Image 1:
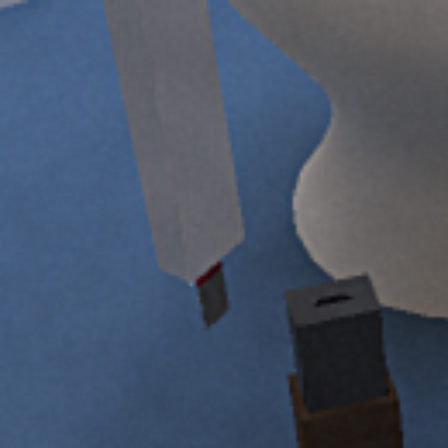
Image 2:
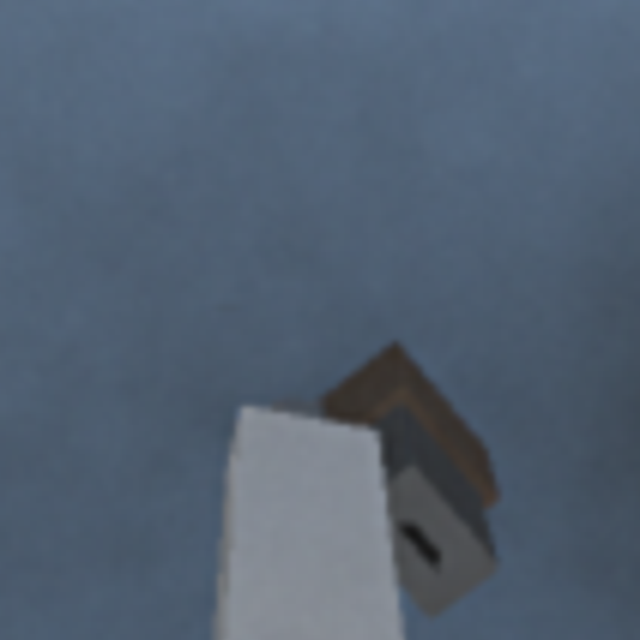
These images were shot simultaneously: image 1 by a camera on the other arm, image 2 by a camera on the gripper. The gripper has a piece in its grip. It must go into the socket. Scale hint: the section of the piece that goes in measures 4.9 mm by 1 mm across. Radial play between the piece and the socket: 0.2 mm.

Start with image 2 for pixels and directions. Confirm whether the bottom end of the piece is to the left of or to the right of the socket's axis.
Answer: Left

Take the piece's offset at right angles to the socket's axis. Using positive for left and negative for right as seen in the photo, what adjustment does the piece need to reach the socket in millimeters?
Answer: -8.5 mm
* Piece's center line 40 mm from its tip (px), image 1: [166, 61]
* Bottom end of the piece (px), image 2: [301, 404]

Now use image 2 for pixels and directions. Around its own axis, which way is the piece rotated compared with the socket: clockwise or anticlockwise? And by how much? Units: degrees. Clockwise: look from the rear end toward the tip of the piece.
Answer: Anticlockwise, 40°

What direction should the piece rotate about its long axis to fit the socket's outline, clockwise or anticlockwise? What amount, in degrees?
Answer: Clockwise, 40°
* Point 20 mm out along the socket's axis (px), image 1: [317, 180]
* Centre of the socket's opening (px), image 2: [421, 543]
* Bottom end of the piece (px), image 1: [214, 319]
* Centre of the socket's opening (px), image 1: [332, 299]
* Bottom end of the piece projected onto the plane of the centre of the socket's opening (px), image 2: [300, 401]

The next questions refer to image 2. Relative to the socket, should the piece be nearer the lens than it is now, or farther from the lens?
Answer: Farther

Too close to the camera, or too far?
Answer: Too close.
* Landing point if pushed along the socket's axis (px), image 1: [215, 324]
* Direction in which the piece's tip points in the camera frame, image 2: [0.03, -0.20, 0.98]
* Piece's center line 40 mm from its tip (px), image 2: [304, 607]
